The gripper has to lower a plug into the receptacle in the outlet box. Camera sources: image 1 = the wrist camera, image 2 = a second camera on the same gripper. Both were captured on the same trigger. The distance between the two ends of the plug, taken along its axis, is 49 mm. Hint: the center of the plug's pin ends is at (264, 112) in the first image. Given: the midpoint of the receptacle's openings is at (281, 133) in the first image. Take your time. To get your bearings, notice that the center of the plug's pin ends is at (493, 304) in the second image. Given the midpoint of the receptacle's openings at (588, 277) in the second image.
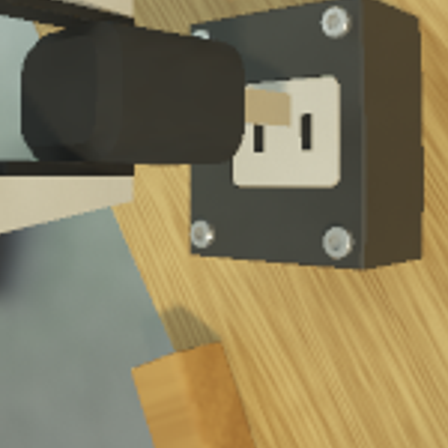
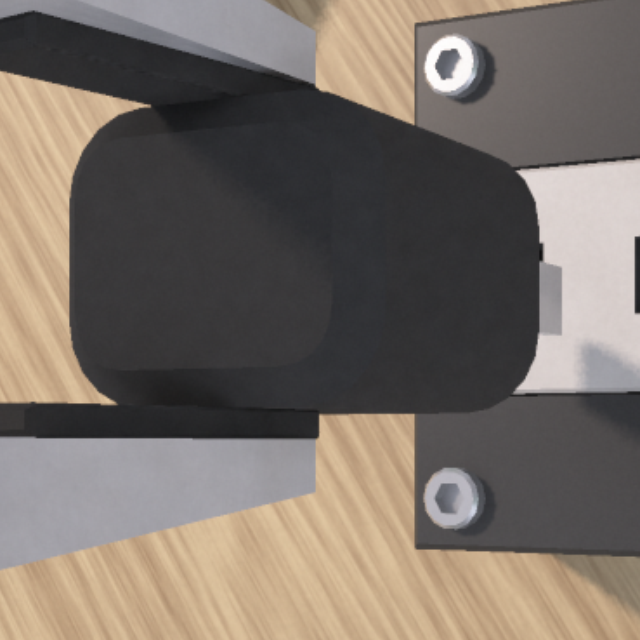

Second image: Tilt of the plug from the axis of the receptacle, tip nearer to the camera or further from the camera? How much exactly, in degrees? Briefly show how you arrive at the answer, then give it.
If it were straight, the plug would be seen about 27° from end-on
It's seen about 24° from end-on
Its back end leans 27 - 24 = 3° nearer to the camera, so its tip points further from the camera
So: Further, 3°

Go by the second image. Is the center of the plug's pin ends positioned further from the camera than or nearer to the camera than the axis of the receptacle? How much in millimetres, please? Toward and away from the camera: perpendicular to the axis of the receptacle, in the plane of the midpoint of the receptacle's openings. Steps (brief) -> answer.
The second image: tip at (493, 304), receptacle at (588, 277)
The first image: tip at (264, 112), receptacle at (281, 133)
Let g be the gap along the axis, d the offset away from the second image's camera, and s the offset downward in the second image
s ≈ 4.3 mm
In the second image it looks 8.2 mm out along the axis: 0.41 g + 0.91 d - 0.03 s = 8.2
In the first image it looks 3.8 mm out along the axis: 0.59 g - 0.8 d - 0.09 s = 3.8
Solving: g = 12.1 mm, d = 3.7 mm
So: Further, 3.7 mm

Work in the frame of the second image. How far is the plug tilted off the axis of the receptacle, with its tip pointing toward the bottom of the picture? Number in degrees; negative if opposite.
1
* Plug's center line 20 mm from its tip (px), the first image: (191, 105)
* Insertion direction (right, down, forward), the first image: [0.70, 0.00, 0.72]
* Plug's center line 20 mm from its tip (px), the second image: (396, 286)
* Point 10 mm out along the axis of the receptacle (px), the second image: (546, 268)
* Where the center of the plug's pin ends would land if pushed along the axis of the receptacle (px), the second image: (547, 313)
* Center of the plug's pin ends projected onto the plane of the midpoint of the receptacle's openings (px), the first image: (299, 116)
